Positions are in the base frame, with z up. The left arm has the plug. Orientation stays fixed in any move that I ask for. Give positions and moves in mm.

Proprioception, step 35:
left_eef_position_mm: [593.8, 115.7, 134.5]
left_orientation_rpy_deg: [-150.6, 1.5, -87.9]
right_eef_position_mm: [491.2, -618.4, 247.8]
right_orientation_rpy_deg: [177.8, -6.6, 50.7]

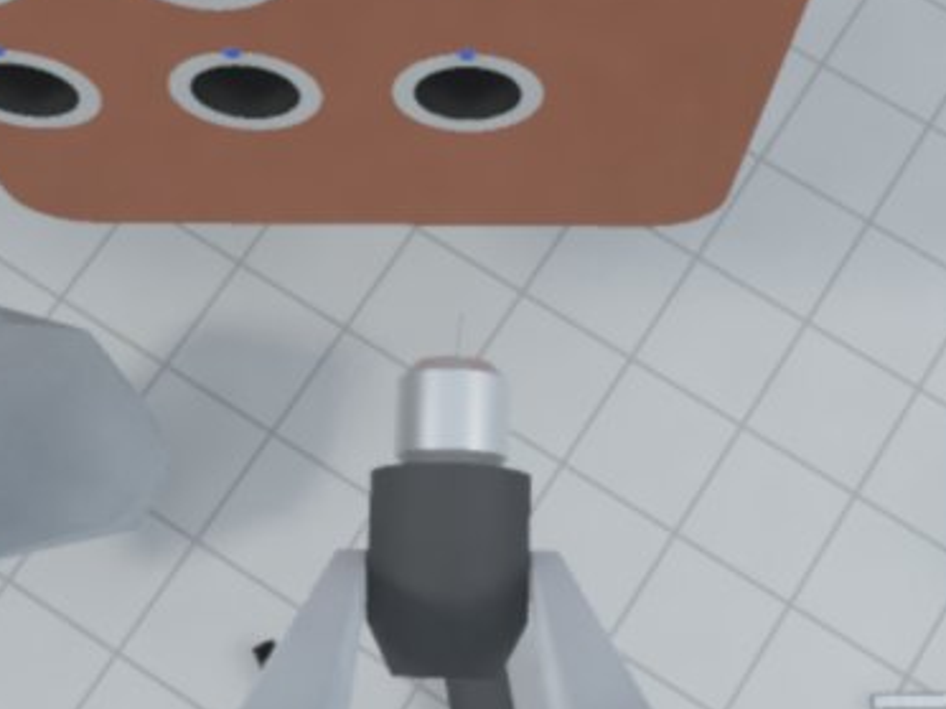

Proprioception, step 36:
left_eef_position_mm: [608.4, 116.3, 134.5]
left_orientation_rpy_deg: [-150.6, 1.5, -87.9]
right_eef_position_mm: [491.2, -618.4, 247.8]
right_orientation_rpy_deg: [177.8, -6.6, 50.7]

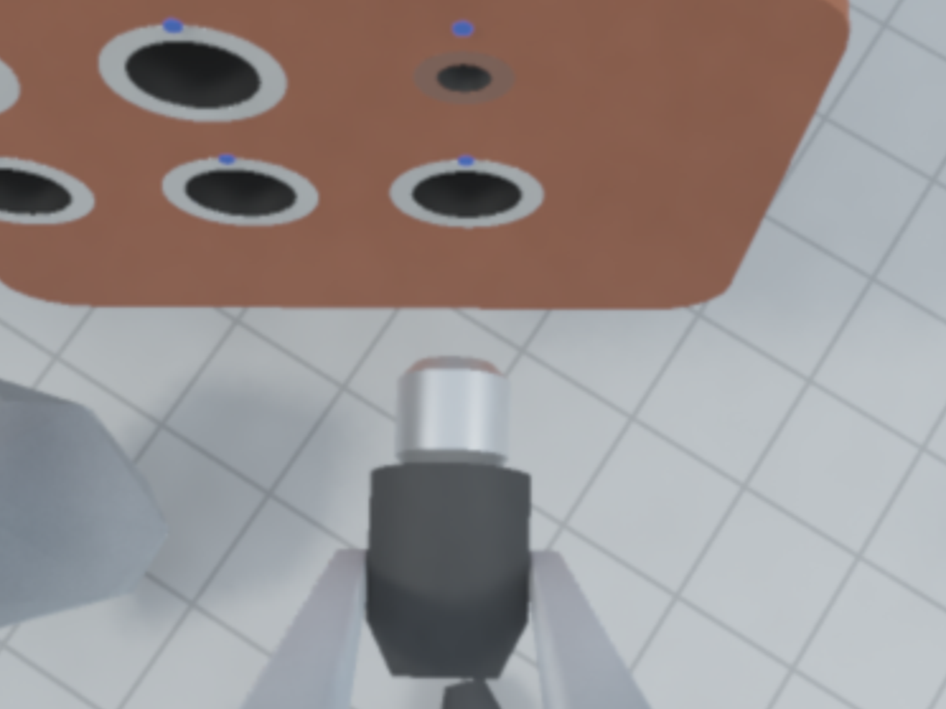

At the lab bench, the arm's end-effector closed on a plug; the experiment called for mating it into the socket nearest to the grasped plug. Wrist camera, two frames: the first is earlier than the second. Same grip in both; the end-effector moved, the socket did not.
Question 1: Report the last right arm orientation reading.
[177.8, -6.6, 50.7]
